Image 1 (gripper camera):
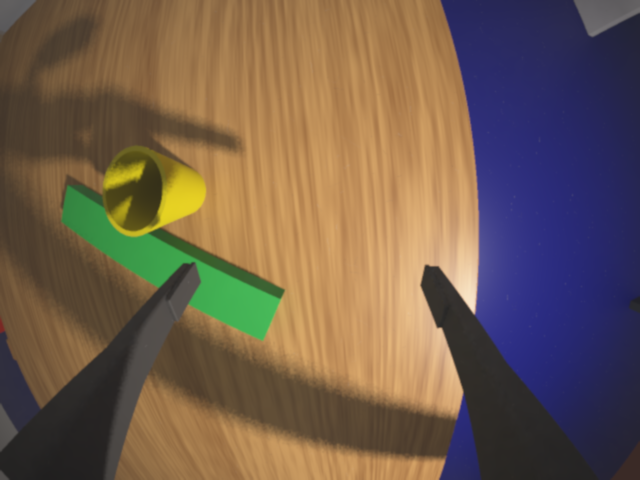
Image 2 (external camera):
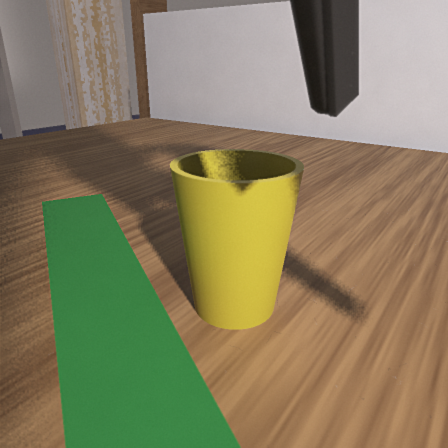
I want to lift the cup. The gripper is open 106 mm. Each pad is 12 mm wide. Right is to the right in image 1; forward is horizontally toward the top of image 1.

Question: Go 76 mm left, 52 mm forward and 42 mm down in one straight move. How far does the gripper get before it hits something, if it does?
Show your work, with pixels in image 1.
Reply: Path of the gripper's tip: (307, 275) to (193, 173)
Height above the table: 112 mm to 70 mm
Nothing is in the way.
Answer: All the way
